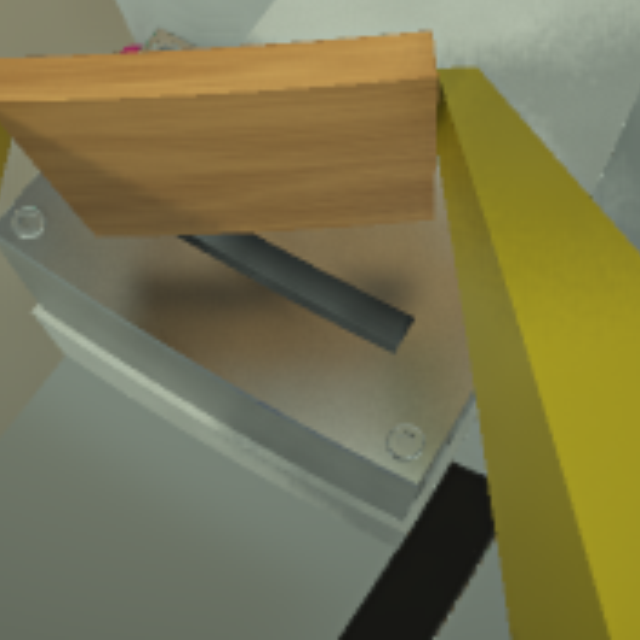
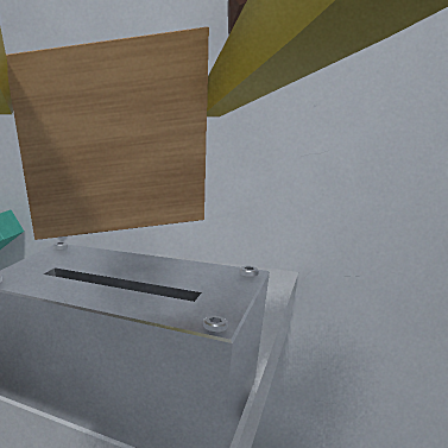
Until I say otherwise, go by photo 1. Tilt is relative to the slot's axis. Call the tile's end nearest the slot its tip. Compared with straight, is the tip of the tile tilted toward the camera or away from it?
The tip is tilted 4° away from the camera.
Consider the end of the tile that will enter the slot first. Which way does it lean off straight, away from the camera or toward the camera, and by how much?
Away from the camera, 4°
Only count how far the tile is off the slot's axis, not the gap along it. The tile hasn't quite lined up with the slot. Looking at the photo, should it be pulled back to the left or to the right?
It should be pulled back to the left.
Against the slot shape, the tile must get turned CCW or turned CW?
CW
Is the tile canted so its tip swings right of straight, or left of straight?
Right
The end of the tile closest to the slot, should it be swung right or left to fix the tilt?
It should be swung left.
